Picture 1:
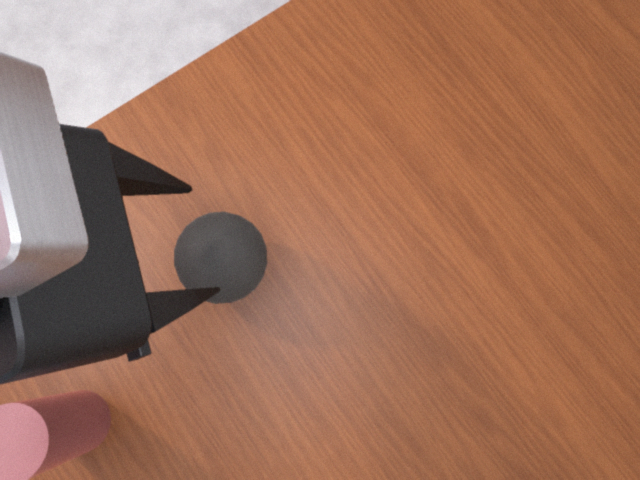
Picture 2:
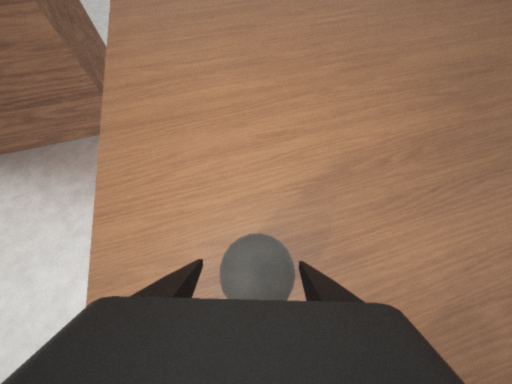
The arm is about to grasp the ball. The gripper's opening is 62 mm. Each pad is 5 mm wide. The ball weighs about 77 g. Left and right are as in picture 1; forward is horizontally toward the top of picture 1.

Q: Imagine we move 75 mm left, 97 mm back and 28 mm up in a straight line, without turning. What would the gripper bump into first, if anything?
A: Nothing
